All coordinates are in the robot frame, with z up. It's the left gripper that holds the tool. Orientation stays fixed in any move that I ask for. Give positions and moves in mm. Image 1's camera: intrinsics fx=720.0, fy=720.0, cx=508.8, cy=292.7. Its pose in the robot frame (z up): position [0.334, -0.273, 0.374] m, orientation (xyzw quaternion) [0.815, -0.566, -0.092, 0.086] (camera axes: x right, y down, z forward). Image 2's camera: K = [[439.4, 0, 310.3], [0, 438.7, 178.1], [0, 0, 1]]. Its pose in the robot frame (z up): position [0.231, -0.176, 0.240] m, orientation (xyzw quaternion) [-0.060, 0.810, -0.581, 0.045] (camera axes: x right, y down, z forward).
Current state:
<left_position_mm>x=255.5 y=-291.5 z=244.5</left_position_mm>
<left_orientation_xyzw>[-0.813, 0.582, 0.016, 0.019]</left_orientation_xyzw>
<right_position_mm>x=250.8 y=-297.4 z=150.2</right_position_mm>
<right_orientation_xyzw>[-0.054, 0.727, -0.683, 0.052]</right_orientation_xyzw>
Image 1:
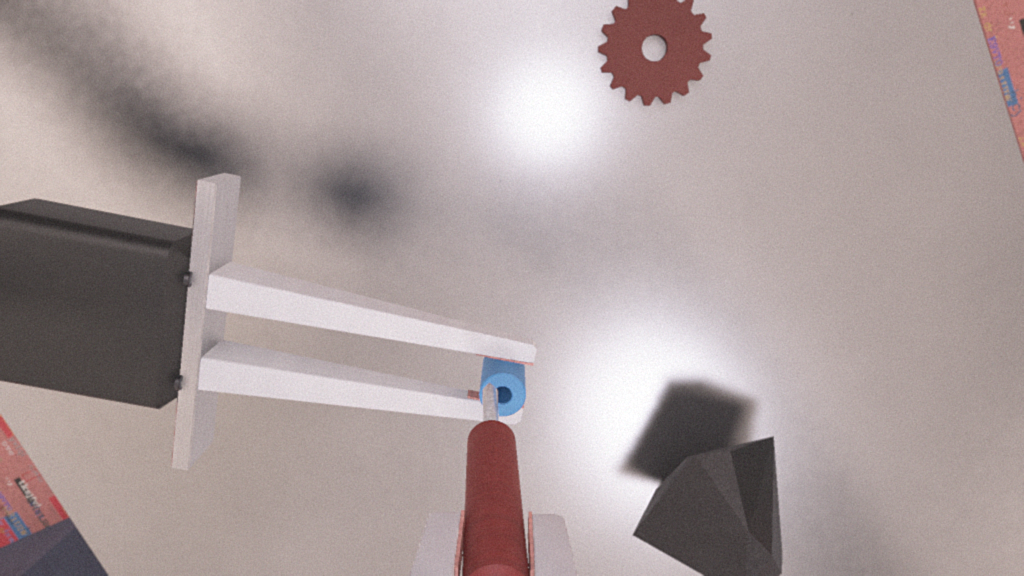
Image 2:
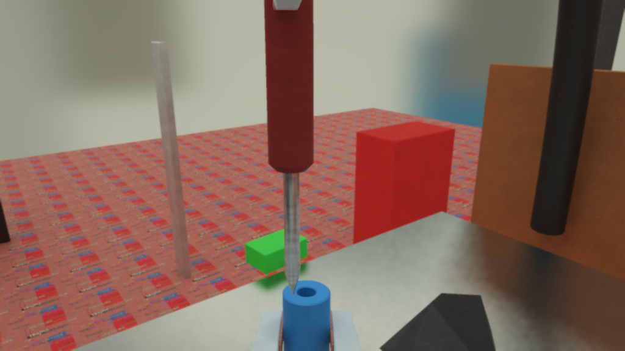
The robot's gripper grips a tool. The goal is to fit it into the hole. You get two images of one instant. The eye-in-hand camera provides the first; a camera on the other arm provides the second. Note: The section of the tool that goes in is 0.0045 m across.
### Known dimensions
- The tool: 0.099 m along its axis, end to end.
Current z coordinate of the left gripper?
244.5

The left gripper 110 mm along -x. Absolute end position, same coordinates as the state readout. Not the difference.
x=145.5 y=-291.5 z=244.5

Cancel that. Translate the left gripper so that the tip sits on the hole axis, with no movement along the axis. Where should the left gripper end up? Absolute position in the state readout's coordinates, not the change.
x=252.3 y=-296.8 z=244.2
